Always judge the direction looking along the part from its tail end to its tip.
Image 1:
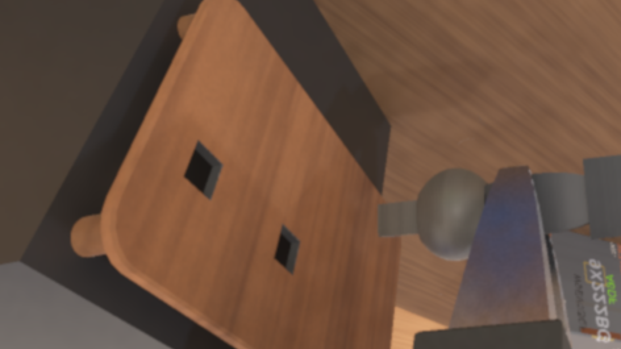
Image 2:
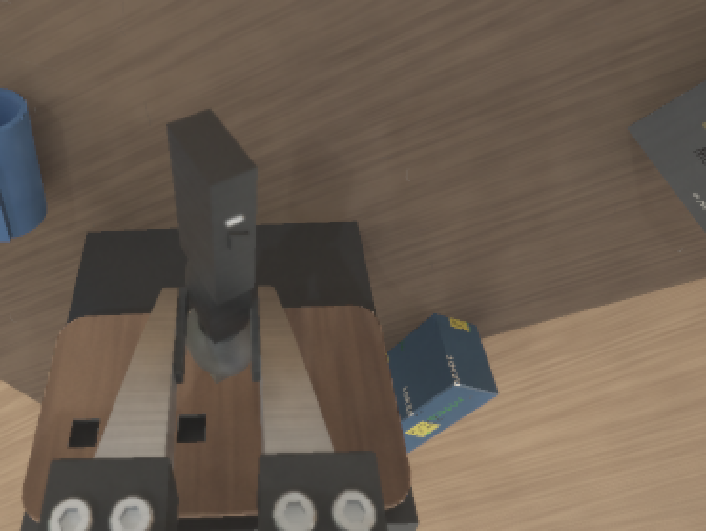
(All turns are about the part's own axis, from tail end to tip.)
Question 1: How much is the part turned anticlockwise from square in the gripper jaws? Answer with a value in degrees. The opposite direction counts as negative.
28
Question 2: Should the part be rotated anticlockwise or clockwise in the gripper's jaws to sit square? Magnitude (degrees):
28° clockwise
